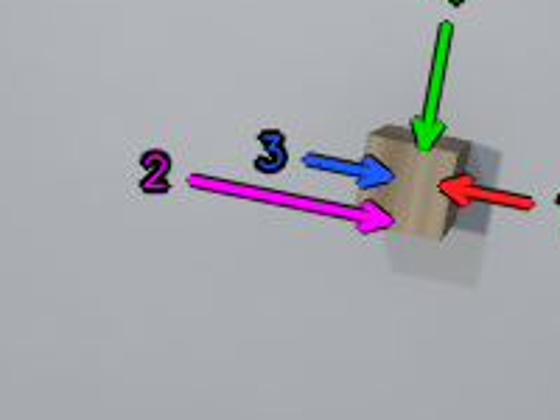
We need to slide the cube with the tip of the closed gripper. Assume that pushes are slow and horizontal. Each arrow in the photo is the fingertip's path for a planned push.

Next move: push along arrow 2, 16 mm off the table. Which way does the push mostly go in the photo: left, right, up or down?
right

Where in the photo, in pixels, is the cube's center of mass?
(413, 180)

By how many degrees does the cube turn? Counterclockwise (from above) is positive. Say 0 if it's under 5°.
25
